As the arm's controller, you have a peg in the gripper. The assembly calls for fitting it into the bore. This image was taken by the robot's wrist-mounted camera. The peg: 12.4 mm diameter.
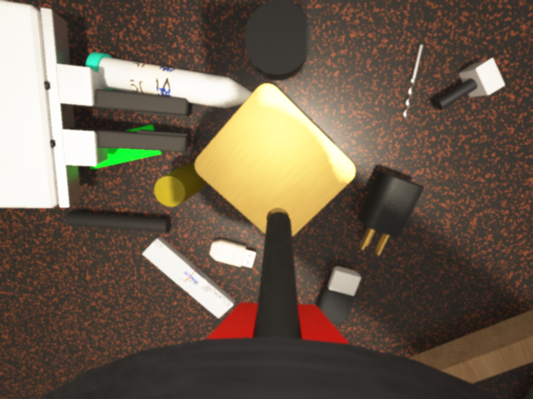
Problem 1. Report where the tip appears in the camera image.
(278,223)
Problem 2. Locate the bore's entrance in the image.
(277,218)
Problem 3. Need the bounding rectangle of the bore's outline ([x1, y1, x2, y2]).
[266, 207, 289, 229]
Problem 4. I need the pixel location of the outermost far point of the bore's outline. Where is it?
(277,229)
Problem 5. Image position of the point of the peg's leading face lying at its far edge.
(278,234)
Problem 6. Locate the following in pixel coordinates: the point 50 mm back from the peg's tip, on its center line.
(278,282)
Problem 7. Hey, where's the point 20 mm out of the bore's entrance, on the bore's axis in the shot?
(277,230)
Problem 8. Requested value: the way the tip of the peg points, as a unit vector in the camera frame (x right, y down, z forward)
[0.05, -0.34, 0.94]
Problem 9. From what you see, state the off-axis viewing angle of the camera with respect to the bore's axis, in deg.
18.5°
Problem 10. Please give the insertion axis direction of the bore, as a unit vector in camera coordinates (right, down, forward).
[0.05, -0.25, 0.97]
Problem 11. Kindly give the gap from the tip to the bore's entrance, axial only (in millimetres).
28.8 mm
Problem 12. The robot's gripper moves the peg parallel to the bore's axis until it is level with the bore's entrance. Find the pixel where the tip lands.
(279,207)
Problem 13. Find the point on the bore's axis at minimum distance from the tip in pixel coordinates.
(277,236)
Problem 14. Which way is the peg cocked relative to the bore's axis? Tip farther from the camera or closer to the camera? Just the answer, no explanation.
Closer
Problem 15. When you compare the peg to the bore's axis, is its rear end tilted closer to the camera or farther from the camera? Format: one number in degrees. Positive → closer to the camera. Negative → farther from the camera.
-5.1
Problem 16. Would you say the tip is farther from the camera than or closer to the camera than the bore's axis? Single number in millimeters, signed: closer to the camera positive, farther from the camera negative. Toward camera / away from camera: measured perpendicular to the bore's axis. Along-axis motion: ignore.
+7.1
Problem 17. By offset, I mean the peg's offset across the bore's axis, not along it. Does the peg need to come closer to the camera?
No.
